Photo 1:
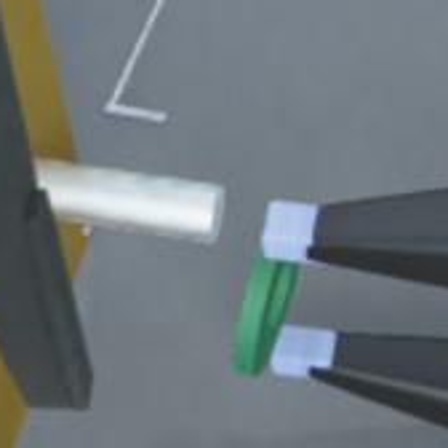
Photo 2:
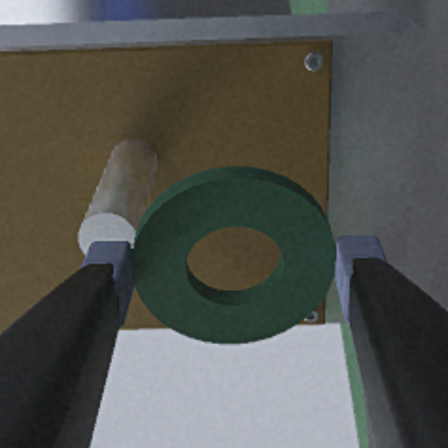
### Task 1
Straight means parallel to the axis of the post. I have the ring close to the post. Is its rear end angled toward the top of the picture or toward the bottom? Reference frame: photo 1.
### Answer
Bottom
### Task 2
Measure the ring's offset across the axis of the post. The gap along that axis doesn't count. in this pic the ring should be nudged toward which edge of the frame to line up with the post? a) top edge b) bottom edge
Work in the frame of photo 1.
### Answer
a
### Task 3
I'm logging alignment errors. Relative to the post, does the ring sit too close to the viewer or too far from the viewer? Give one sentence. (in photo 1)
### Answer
It sits too far from the viewer.
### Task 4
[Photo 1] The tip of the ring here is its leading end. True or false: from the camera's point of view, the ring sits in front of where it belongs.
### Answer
False
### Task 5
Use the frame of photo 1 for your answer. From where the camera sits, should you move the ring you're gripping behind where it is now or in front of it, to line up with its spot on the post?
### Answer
In front
